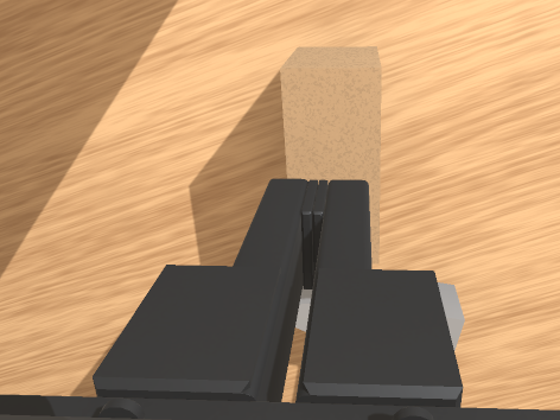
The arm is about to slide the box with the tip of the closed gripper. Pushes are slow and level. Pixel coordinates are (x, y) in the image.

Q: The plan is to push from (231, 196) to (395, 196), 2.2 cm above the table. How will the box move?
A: It slides, and turns counterclockwise by about 65° (seen from above).

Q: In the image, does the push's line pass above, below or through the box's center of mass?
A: Below it

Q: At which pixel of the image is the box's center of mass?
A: (336, 150)

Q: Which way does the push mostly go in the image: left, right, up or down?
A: right
